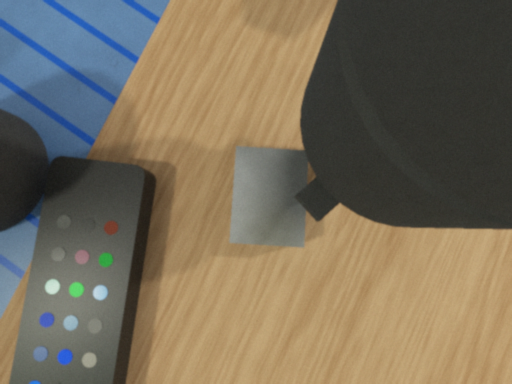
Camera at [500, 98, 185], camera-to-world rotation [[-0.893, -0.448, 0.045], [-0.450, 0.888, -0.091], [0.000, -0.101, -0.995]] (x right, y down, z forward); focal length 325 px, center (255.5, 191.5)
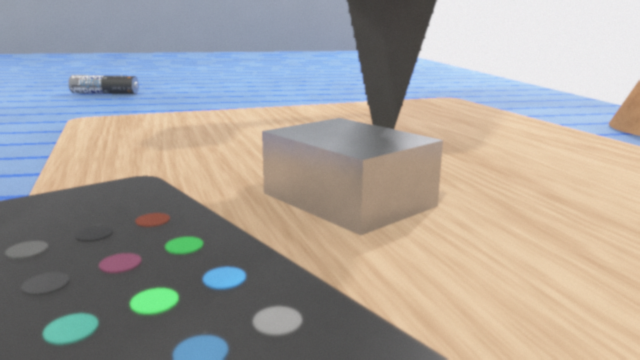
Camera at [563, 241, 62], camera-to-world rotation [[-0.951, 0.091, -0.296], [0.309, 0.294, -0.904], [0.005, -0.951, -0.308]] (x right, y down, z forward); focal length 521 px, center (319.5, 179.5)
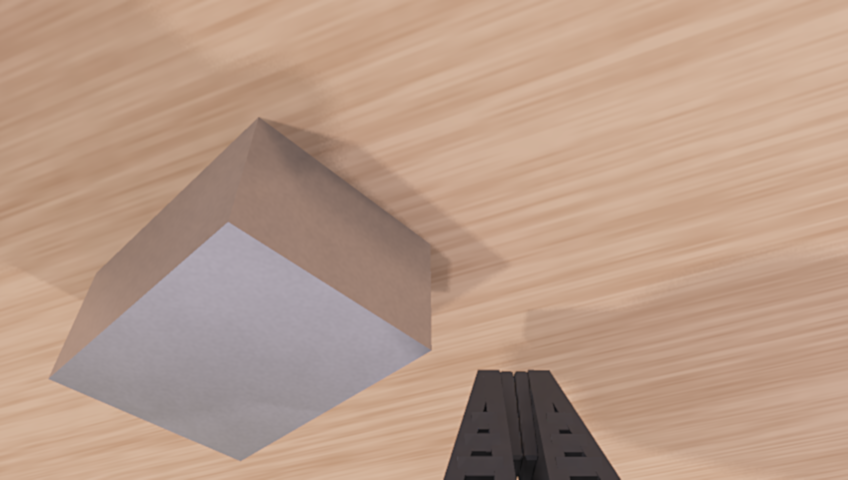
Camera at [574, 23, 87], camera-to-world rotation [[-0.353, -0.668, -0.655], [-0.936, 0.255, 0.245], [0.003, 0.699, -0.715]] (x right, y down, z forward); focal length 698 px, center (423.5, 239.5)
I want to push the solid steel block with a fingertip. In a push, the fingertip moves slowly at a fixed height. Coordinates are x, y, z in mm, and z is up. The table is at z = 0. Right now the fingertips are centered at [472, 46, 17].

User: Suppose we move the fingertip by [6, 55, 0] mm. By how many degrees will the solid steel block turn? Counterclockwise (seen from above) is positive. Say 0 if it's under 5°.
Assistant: -20
